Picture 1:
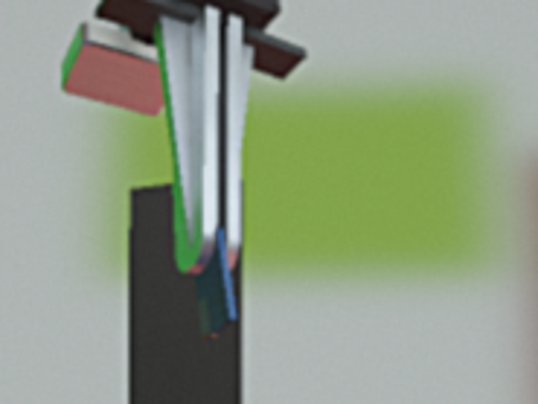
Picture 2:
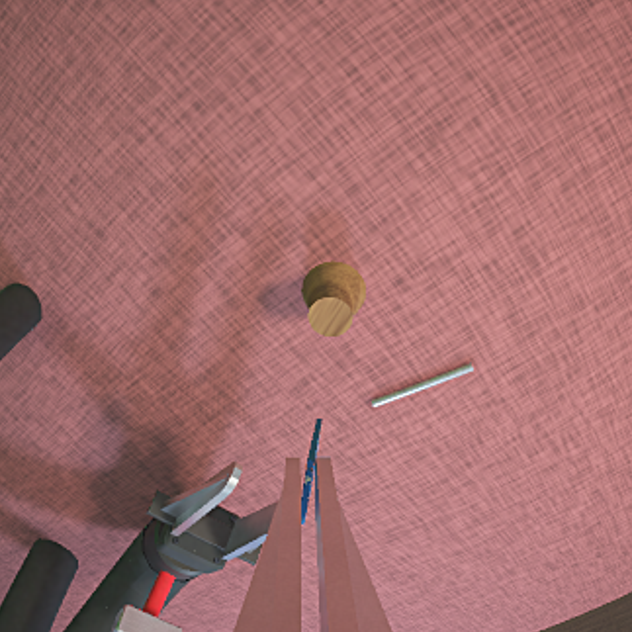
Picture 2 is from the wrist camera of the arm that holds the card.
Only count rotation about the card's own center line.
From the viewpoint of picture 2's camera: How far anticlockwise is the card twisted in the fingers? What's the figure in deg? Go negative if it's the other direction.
-7
